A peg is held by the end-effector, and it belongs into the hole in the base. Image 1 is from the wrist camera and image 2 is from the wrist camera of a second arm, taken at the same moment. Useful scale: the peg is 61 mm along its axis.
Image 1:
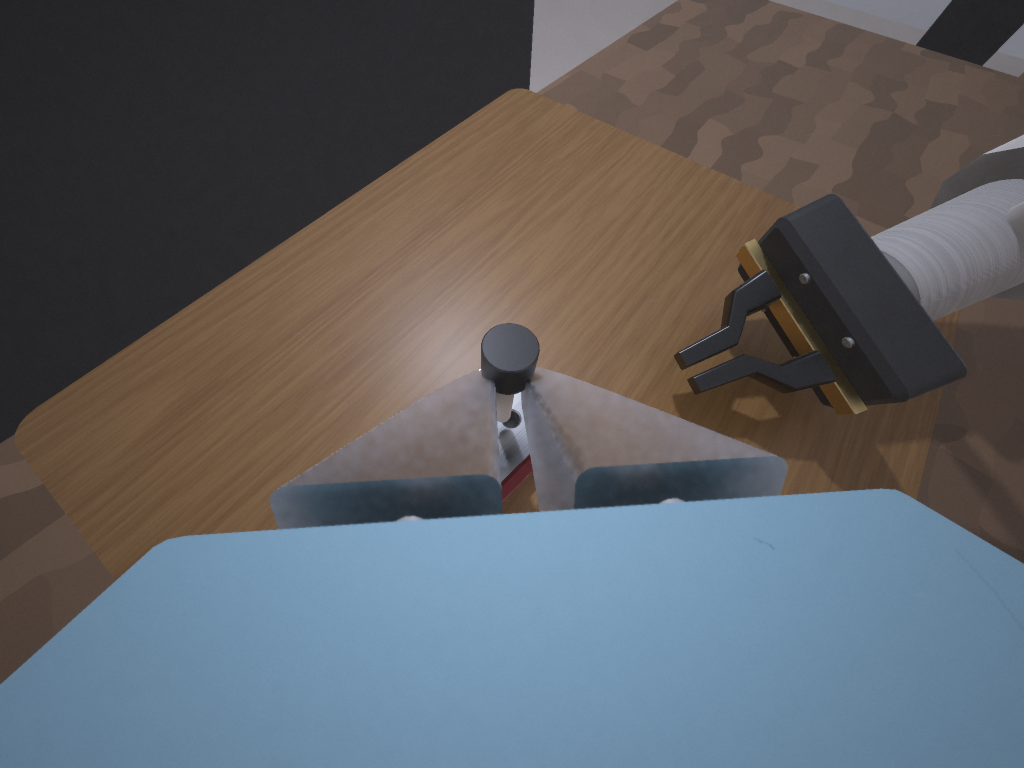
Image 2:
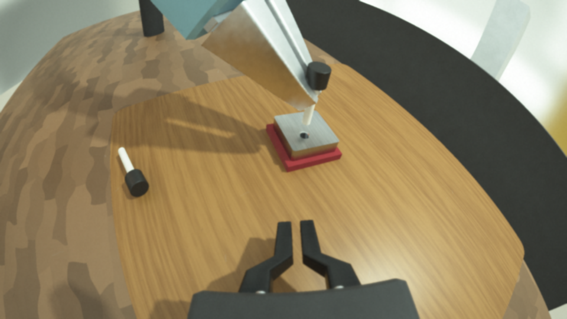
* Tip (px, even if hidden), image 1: [502, 415]
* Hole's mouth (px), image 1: [511, 418]
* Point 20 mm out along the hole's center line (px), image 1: [512, 403]
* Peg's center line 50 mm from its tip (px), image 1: [508, 362]
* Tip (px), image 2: [305, 123]
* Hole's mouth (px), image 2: [304, 135]
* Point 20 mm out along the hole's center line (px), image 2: [308, 118]
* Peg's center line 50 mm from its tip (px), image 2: [317, 78]
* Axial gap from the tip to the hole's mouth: 10.7 mm
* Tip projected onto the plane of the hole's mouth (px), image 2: [303, 131]
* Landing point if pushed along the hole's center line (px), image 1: [502, 423]
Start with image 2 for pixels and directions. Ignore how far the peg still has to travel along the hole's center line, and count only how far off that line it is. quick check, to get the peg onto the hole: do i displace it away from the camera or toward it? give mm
toward the camera, 4.9 mm
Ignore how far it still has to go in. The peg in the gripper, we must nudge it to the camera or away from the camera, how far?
To the camera, 4.9 mm.
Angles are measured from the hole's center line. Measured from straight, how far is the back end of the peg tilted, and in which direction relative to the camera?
3°, toward the camera
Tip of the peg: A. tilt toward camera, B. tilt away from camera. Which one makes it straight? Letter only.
A
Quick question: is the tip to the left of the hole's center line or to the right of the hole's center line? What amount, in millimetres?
Left, 1.7 mm
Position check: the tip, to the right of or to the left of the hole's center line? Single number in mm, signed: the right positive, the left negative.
-1.7
